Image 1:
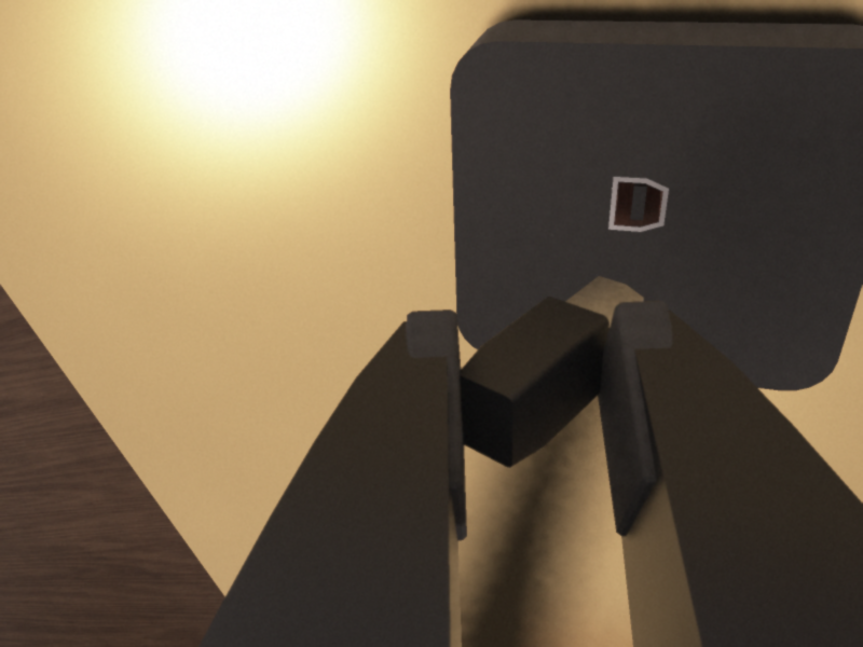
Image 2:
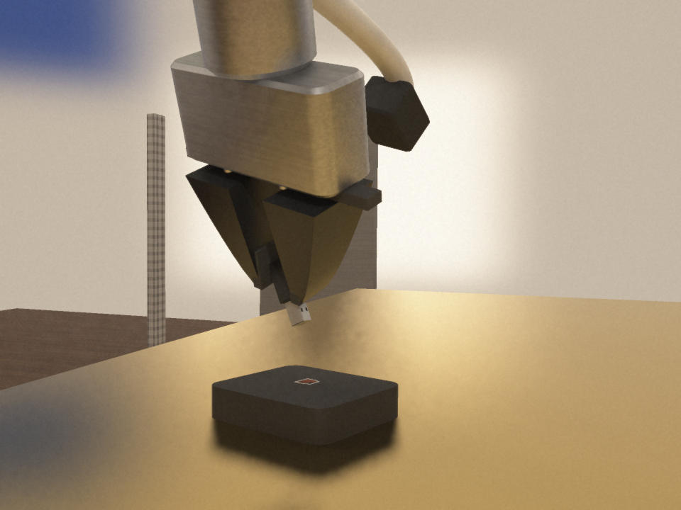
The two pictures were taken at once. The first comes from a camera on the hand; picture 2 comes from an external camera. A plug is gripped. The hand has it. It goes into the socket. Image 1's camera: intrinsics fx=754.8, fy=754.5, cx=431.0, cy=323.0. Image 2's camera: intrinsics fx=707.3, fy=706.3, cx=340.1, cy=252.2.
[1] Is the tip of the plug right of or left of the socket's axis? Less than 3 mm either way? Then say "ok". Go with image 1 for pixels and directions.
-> ok
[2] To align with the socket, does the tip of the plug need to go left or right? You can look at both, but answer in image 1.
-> Right
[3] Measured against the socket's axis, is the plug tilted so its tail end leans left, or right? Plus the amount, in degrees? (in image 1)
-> Left, 25.5°
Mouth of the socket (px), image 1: [638, 205]
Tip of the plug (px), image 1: [619, 306]
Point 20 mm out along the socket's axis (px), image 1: [632, 260]
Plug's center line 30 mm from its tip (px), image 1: [498, 409]
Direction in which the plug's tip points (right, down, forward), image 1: [0.65, -0.43, 0.62]
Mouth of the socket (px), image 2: [307, 381]
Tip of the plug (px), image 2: [302, 323]
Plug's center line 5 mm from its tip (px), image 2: [299, 313]
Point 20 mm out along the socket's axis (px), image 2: [308, 340]
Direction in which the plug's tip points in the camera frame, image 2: [0.32, 0.92, -0.23]
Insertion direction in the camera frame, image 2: [-0.01, 1.00, 0.05]
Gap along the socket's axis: 28.9 mm
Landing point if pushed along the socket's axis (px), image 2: [302, 382]
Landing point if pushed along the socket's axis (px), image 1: [630, 220]
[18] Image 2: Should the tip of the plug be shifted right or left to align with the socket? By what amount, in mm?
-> Right, 2.8 mm
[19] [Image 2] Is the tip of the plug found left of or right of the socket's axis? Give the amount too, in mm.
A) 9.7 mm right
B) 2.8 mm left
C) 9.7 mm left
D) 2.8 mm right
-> B
